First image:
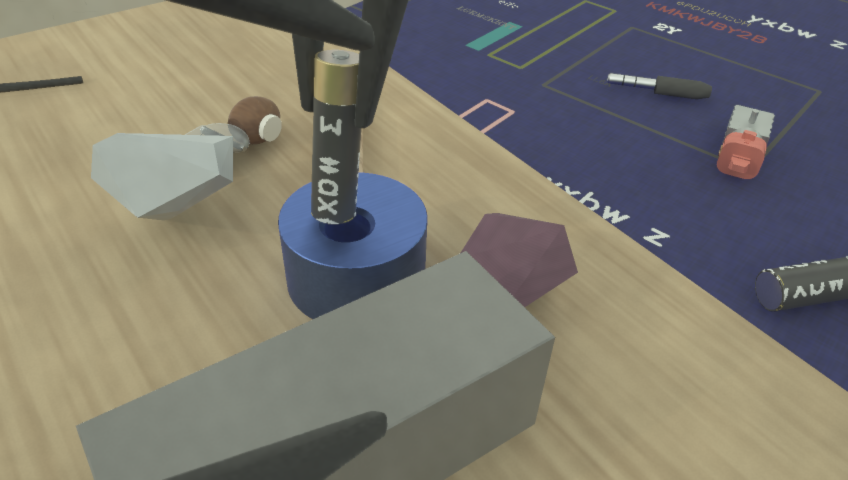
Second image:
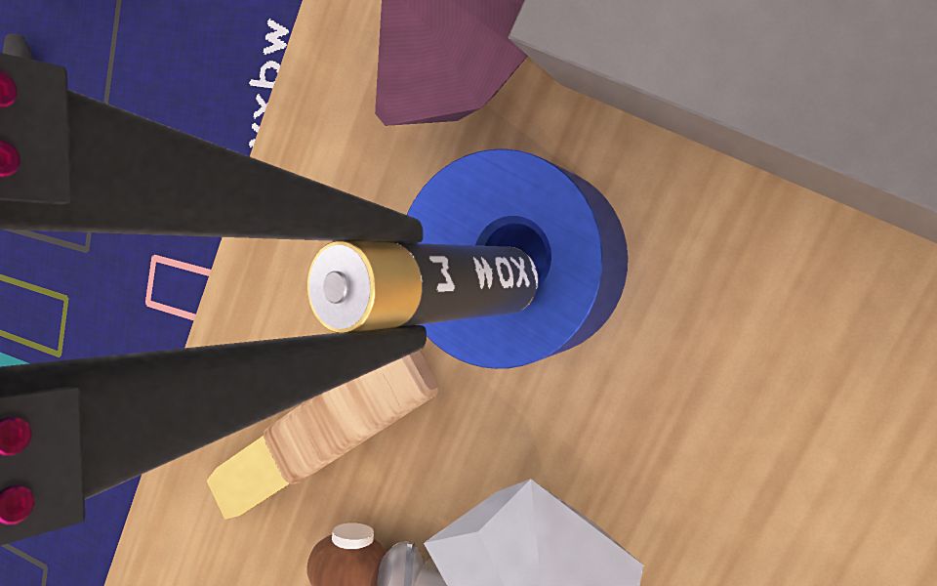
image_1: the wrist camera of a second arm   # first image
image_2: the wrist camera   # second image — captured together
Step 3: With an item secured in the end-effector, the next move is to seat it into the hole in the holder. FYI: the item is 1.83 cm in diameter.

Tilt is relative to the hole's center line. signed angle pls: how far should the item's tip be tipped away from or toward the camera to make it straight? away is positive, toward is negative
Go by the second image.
+11°
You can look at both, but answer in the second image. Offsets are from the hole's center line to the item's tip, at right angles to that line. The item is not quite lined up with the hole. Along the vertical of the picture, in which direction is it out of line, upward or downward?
Downward
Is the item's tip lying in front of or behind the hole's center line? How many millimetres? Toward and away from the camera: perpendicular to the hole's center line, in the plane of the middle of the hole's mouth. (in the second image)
In front, 0.4 mm
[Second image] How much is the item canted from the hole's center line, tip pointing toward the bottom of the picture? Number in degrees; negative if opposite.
-1
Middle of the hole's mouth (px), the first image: (347, 223)
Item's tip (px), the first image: (333, 213)
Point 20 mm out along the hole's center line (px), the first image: (344, 184)
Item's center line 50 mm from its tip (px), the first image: (338, 96)
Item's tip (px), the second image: (508, 280)
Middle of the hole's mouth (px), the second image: (511, 257)
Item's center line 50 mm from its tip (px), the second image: (388, 285)
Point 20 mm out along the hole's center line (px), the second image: (484, 255)
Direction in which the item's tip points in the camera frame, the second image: [0.56, -0.04, 0.83]
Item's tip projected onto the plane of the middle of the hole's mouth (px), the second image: (512, 280)
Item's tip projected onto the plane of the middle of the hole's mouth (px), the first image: (333, 219)
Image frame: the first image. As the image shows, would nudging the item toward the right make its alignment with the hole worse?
No
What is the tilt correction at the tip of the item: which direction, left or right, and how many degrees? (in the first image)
Right, 6°
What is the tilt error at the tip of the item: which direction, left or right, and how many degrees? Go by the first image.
Left, 6°
